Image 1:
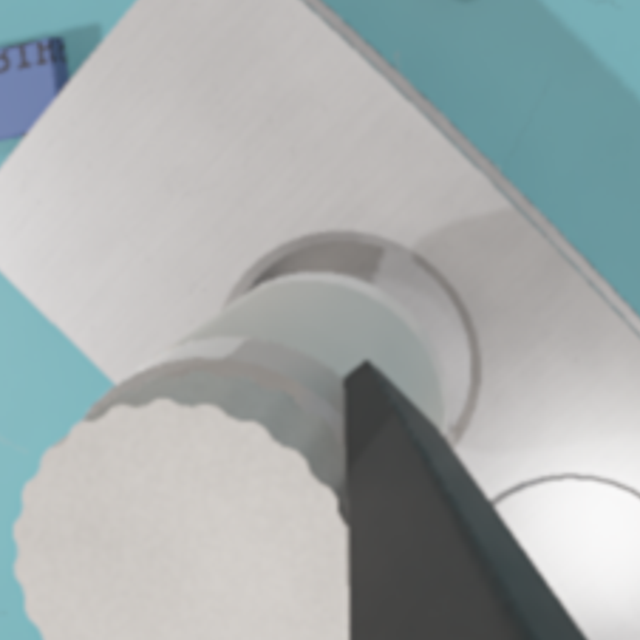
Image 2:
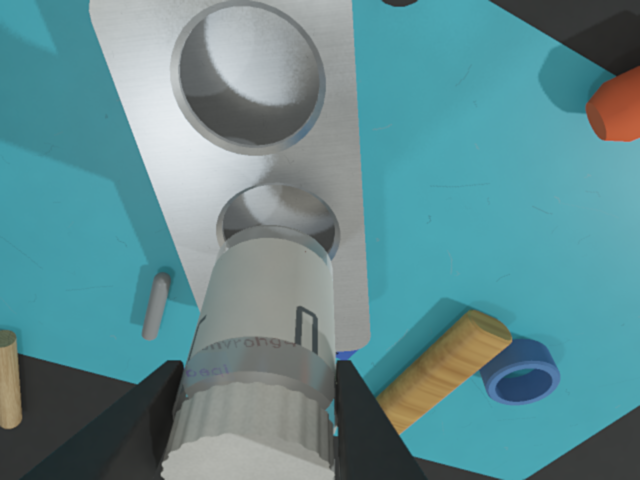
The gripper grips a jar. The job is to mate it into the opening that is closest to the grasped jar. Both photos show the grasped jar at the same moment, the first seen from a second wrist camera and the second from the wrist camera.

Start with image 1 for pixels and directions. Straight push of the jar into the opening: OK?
Yes. It's lined up and straight, so slide it straight in.
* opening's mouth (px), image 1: (344,366)
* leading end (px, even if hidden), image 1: (322,396)
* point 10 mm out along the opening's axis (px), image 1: (333,381)
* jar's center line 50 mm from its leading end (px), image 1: (238,504)
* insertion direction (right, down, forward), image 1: [0.26, -0.36, 0.90]
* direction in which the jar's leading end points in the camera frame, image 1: [0.26, -0.36, 0.90]
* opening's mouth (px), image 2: (278,236)
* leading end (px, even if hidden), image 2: (274,268)
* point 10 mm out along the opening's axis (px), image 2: (276,253)
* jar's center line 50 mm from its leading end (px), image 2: (259,393)
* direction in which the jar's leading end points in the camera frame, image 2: [0.00, -0.60, 0.80]
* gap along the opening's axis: 19 mm
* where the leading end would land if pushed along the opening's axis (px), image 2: (278,236)
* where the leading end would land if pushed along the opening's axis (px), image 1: (345,367)
